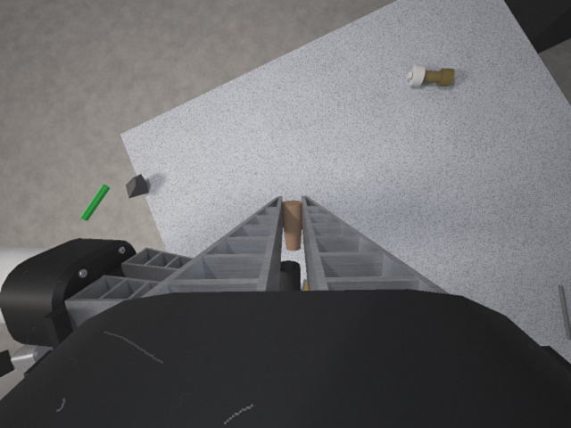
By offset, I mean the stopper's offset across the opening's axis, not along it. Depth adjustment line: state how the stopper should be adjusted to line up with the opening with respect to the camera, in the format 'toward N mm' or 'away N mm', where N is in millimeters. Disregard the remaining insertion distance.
toward 3.7 mm
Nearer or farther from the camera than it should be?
farther
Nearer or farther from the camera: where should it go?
nearer
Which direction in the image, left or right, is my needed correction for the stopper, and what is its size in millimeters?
Left, 4.1 mm
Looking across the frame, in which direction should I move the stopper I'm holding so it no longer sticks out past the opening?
To the left.
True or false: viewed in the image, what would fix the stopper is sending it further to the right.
False
